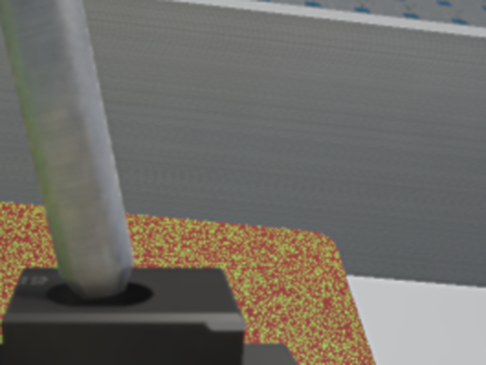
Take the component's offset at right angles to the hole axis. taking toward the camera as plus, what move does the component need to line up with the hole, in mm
-2 mm
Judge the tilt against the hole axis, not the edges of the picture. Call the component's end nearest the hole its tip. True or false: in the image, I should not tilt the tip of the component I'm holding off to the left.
False
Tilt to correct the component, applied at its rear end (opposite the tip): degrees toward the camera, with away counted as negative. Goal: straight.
4°
